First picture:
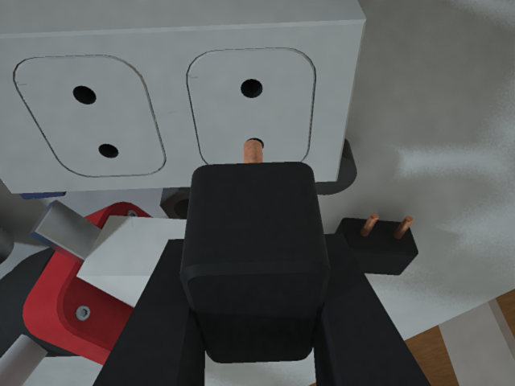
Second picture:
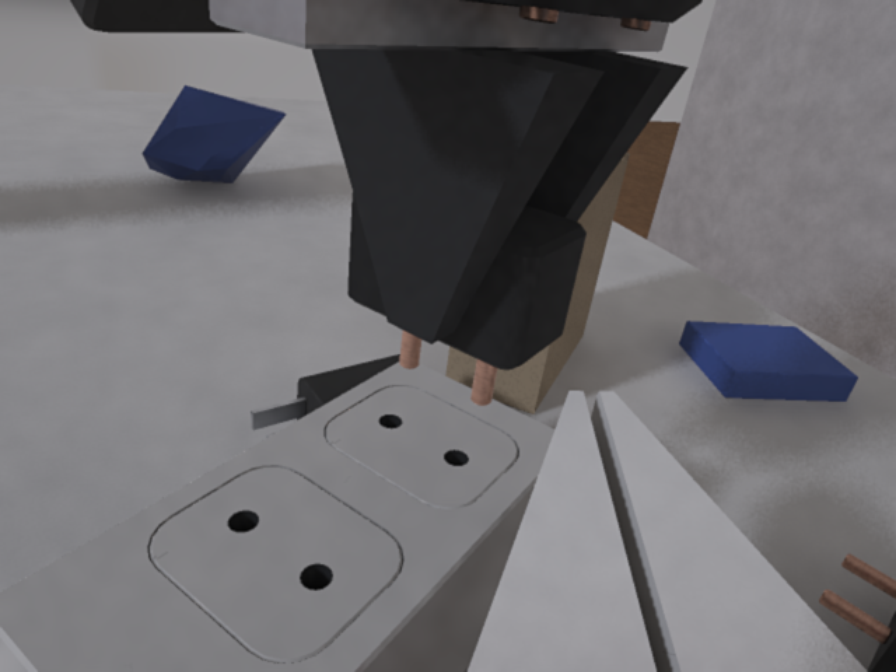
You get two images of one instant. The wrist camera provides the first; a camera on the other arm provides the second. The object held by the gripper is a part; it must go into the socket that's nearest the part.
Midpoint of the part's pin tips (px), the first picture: [253, 174]
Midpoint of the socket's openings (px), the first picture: [253, 119]
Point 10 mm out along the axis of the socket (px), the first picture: [253, 143]
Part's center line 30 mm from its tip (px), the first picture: [256, 282]
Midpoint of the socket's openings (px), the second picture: [422, 439]
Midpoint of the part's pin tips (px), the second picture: [443, 382]
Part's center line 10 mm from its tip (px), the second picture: [449, 342]
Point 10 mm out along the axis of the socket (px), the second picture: [426, 403]
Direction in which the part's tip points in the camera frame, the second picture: [-0.12, 0.87, 0.48]
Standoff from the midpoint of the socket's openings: 17.5 mm
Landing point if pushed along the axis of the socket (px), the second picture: [434, 446]
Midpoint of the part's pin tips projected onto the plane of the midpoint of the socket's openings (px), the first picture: [252, 129]
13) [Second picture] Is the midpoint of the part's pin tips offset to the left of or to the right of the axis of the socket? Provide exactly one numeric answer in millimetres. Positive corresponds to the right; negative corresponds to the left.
3.0
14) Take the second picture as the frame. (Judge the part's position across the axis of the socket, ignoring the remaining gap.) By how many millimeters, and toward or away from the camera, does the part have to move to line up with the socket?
2.2 mm away from the camera.
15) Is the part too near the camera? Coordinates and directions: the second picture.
Yes
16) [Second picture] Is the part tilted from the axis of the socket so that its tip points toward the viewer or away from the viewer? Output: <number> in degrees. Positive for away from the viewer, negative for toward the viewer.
0
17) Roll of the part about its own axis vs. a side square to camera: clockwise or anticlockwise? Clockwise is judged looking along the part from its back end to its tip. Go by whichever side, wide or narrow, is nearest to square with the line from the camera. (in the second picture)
Clockwise
